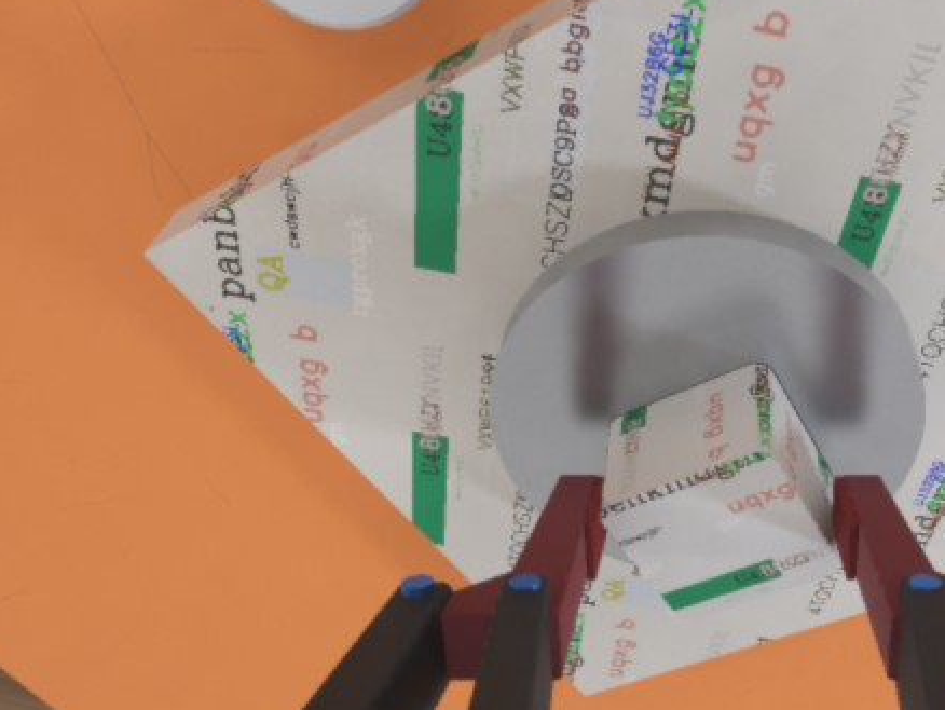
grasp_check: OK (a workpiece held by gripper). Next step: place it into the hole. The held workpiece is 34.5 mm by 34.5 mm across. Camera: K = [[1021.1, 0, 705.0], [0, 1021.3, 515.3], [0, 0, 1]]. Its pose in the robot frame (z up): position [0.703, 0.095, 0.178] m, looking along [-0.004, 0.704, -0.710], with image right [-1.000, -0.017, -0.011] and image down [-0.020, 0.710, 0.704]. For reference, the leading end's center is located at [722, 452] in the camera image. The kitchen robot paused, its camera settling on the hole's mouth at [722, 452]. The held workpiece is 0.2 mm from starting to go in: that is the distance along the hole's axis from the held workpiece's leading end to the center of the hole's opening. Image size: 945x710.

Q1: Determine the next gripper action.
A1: It's lined up and straight, so guide it straight in.

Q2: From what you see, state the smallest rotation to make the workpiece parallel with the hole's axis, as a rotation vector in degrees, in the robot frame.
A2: [0, 0, 0]

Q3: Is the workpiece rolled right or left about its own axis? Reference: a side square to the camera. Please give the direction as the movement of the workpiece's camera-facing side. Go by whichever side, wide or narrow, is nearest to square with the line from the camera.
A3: left

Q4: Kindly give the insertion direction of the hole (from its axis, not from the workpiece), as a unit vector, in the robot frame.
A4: [0.00, 0.00, -1.00]

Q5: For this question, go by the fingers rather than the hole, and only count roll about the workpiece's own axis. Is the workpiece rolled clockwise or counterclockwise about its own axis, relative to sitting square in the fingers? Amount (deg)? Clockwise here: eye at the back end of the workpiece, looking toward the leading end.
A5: counterclockwise, 27°

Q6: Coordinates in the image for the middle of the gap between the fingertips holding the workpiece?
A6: [719, 501]

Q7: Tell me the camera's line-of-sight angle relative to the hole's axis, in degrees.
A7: 41°

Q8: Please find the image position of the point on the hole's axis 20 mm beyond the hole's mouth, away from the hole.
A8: [722, 523]

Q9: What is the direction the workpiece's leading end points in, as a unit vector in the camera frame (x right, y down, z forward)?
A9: [0.01, -0.70, 0.71]

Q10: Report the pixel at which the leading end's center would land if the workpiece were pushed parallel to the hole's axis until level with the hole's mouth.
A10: [722, 451]
